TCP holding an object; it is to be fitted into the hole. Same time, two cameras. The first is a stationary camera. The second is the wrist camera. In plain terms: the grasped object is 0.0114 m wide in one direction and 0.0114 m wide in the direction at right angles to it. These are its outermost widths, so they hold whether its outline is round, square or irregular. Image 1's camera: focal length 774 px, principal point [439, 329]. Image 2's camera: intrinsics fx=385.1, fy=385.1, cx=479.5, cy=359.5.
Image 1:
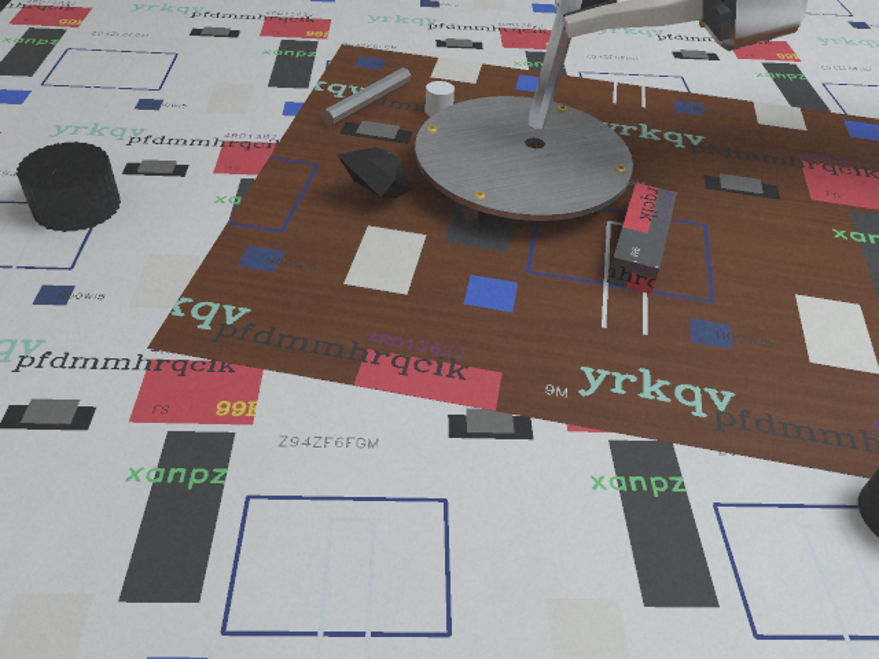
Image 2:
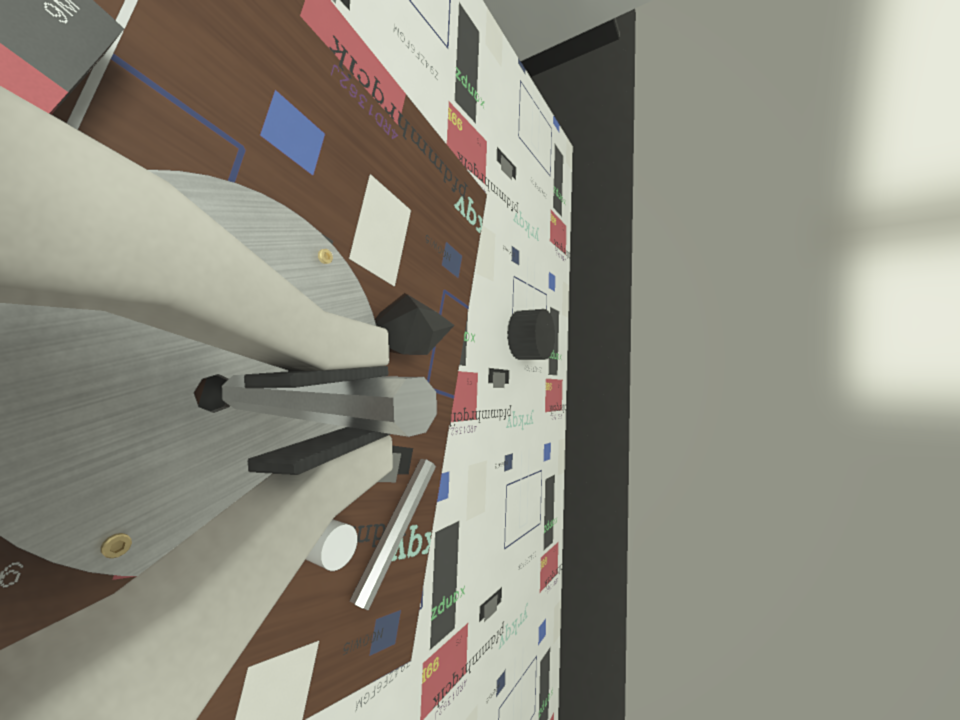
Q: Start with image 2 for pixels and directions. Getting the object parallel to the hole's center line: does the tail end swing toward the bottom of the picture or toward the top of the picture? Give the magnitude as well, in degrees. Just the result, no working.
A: 0°

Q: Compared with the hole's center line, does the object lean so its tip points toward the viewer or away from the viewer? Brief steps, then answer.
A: If it were straight, the object would be seen about 26° from end-on
It's seen about 20° from end-on
Its tail end leans 26 - 20 = 6° toward the viewer, so its tip points away from the viewer
Answer: away
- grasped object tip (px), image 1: [536, 123]
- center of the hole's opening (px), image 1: [534, 143]
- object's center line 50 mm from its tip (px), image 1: [557, 49]
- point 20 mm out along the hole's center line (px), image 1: [539, 115]
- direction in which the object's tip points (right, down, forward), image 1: [-0.16, 0.70, 0.70]
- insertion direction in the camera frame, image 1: [-0.06, 0.71, 0.70]
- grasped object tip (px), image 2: [241, 391]
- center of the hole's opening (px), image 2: [216, 393]
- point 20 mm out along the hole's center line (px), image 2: [244, 396]
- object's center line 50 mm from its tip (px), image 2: [318, 397]
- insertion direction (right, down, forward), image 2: [-0.84, 0.00, 0.53]
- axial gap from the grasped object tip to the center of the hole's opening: 15.0 mm
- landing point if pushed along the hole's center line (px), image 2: [220, 389]
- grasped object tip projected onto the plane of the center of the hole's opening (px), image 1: [533, 144]
